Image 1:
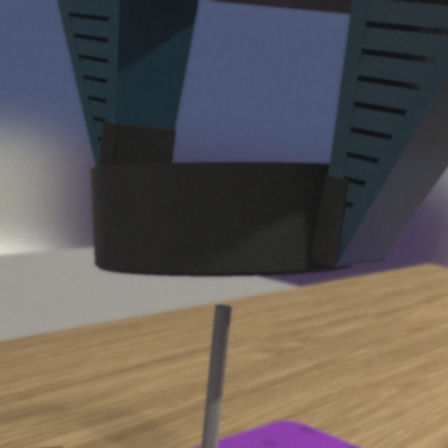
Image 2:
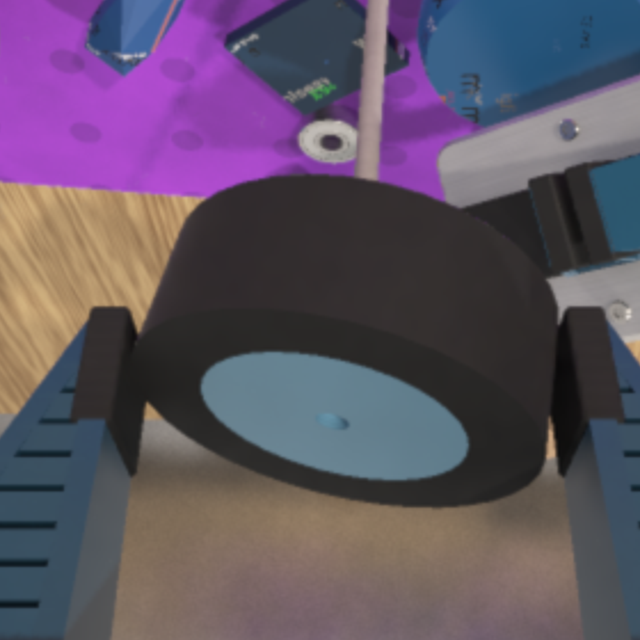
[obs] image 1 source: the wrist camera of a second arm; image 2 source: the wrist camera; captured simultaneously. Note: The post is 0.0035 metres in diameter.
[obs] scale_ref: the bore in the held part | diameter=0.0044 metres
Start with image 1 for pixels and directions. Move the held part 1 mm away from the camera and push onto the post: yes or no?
No. Tilt the held part's tail end 7 deg right and 6 deg toward the camera, pivoting on its leading end. Then make that move, and push it straight on.
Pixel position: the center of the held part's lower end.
(226, 265)
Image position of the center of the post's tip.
(223, 306)
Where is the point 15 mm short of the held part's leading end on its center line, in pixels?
(225, 189)
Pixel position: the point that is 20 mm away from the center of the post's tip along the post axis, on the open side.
(233, 209)
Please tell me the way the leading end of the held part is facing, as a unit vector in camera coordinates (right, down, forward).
[0.01, 0.98, 0.18]
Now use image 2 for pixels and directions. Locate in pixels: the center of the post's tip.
(362, 231)
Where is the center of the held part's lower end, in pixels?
(363, 291)
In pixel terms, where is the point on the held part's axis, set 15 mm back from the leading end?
(339, 392)
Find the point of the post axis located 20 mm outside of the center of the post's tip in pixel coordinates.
(353, 361)
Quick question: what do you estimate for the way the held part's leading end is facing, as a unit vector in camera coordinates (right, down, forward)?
[0.22, -0.75, 0.63]
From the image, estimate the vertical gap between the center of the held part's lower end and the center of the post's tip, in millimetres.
9 mm
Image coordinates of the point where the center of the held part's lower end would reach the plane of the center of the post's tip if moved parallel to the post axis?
(367, 236)
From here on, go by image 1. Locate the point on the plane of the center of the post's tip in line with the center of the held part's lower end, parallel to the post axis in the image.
(222, 308)
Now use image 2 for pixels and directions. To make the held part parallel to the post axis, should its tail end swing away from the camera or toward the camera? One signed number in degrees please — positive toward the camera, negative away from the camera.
0
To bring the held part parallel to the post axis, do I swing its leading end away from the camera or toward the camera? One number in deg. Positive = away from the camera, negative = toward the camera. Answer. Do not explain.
0
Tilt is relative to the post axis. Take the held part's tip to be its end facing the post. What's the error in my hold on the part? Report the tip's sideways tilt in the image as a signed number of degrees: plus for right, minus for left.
9°
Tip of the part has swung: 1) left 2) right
2
